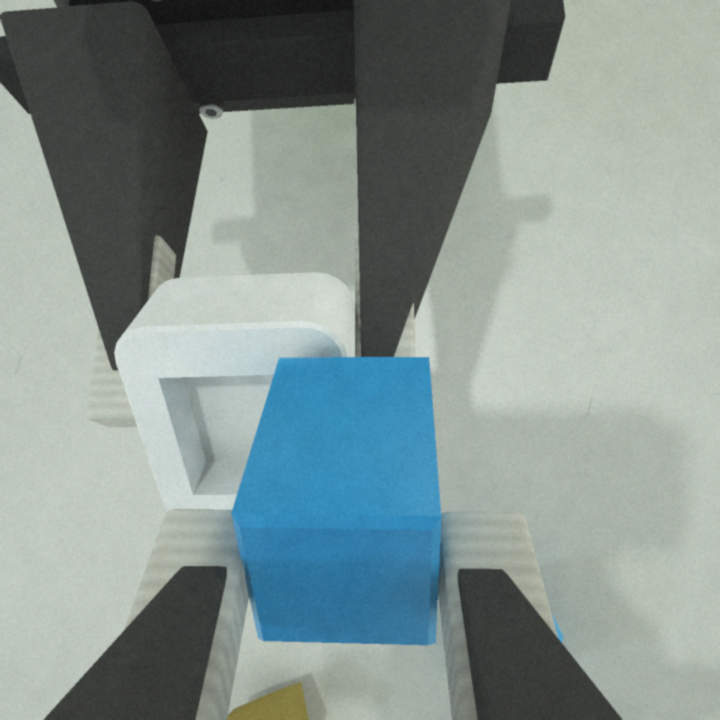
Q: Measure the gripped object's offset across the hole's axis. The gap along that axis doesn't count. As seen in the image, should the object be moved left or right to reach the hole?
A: Left

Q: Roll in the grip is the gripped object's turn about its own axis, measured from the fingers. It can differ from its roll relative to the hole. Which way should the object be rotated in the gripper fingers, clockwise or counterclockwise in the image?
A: Clockwise

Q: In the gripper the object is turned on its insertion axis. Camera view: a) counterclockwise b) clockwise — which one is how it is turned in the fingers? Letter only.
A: a

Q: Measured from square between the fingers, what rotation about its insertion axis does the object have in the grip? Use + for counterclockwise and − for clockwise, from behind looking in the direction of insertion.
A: 3°

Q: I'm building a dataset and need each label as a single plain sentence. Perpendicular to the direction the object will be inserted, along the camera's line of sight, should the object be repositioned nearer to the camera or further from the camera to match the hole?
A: It should be repositioned further from the camera.

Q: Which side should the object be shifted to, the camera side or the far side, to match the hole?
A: The far side, 10.9 mm.

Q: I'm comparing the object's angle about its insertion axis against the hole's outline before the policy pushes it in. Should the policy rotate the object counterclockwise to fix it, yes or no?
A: Yes.

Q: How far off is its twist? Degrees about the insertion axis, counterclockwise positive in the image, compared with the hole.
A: -2

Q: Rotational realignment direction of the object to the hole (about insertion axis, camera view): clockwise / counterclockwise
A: counterclockwise
